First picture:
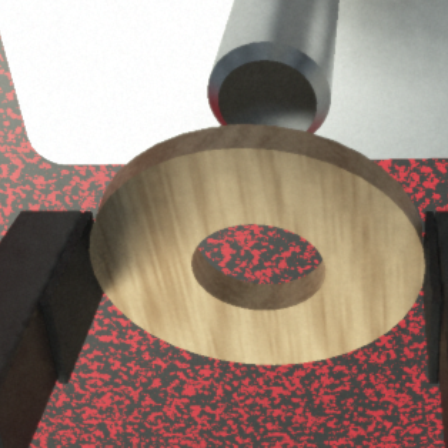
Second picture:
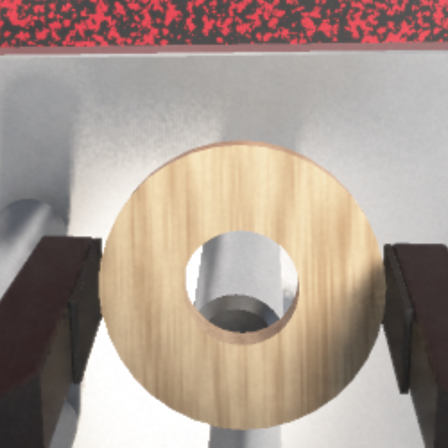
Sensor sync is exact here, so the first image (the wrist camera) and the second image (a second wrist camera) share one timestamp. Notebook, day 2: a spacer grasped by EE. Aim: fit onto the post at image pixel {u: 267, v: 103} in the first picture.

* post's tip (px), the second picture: [236, 344]
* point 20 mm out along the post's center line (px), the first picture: [247, 206]
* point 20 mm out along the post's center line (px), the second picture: [232, 433]
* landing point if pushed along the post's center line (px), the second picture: [242, 252]

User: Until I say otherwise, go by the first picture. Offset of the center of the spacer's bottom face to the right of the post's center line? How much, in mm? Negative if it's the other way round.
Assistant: 2.3
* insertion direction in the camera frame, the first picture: [0.00, -0.52, 0.85]

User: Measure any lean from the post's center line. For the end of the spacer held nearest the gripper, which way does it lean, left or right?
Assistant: right

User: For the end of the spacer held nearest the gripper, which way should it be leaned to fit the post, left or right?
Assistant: left
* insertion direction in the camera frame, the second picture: [0.05, -0.18, 0.98]

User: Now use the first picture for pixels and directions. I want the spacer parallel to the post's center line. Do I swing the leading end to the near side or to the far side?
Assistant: far side
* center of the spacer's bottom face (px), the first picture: [262, 243]
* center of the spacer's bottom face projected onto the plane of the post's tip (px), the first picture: [268, 204]

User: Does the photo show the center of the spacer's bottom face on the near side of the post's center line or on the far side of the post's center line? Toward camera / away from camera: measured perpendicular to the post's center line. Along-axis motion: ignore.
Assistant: far side

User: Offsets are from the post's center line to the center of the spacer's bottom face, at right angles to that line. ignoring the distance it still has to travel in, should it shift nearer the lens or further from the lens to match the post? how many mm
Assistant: nearer the lens, 15.2 mm
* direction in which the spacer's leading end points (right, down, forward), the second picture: [0.05, -0.02, 1.00]
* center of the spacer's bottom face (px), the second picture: [241, 277]

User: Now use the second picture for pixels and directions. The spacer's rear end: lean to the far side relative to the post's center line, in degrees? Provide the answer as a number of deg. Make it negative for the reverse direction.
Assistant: -9

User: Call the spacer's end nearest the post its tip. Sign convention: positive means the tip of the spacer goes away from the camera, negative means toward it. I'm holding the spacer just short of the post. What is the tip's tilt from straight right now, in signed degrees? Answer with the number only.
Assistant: 9
